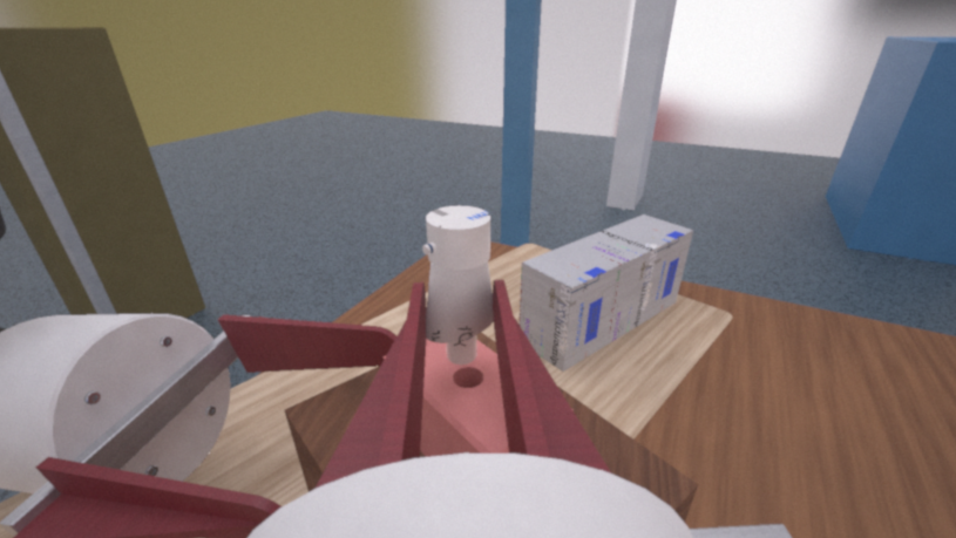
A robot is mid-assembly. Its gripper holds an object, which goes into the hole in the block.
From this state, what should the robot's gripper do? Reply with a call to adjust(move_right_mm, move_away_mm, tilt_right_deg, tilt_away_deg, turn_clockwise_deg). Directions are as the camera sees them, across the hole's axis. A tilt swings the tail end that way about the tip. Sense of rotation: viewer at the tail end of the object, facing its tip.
adjust(2.2, -1.9, 0, 0, 0)
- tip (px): (461, 355)
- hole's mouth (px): (468, 377)
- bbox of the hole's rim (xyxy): [452, 367, 484, 388]
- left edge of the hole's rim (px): (452, 377)
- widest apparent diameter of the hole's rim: 32 px
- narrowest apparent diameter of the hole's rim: 21 px
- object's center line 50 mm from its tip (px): (458, 230)
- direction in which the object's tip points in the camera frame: [0.00, 0.87, 0.50]
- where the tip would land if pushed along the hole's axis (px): (462, 374)
